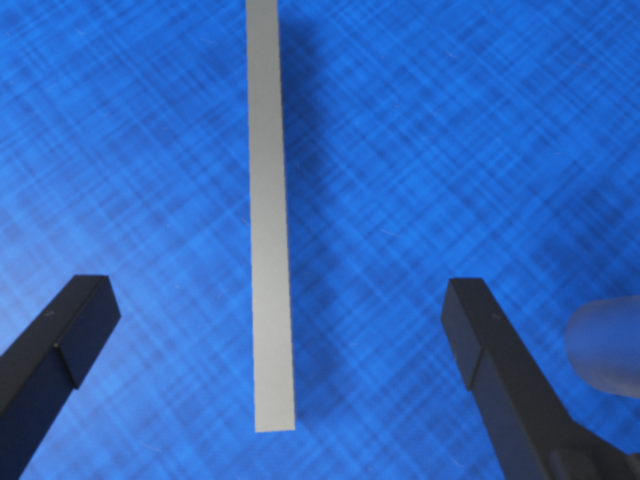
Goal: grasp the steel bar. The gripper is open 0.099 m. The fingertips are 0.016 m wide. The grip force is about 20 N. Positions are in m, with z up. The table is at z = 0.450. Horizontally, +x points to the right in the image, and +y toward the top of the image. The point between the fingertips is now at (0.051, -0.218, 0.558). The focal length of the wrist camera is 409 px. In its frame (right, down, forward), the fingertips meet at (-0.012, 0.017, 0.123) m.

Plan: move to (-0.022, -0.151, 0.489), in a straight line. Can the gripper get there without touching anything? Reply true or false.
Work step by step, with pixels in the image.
Path of the gripper's tip: (280, 297) to (149, 174)
Height above the table: 0.108 m to 0.039 m
Nothing is in the way.
Answer: true

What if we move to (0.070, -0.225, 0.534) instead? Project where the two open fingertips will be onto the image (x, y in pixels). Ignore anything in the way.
(198, 321) and (475, 323)
